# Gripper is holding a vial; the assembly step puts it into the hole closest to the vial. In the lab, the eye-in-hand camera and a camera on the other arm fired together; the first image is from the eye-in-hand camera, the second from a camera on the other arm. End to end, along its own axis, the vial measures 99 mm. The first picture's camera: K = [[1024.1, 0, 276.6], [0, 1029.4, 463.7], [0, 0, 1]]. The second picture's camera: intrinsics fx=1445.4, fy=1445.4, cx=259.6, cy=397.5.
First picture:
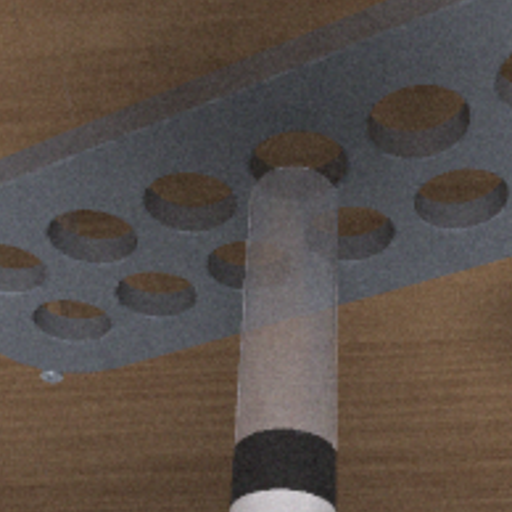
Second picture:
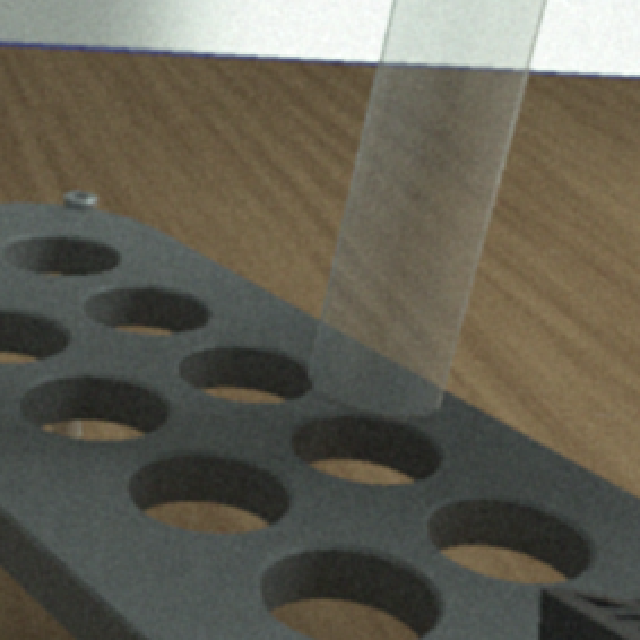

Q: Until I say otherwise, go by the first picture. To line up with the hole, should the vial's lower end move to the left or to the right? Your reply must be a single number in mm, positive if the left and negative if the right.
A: -1
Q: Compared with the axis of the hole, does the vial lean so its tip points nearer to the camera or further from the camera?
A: Further
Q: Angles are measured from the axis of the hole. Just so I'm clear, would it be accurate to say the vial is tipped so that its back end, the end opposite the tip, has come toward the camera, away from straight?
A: Yes
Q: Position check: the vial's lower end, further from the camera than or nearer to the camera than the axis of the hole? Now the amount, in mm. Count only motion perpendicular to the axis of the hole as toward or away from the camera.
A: 0 mm
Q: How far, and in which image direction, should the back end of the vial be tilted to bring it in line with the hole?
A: 2° to the right
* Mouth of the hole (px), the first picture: [298, 167]
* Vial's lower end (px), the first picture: [294, 195]
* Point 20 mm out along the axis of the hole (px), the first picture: [299, 267]
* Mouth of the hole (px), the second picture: [366, 445]
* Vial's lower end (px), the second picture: [372, 395]
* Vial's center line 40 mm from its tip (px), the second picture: [464, 21]
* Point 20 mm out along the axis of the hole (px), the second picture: [393, 273]
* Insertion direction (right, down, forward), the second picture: [-0.11, 0.90, 0.42]
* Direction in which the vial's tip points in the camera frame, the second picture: [-0.19, 0.91, 0.37]
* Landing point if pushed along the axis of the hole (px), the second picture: [364, 442]
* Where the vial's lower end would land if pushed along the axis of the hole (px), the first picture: [294, 167]
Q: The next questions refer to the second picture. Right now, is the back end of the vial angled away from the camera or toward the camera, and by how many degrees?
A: Away from the camera, 4 degrees
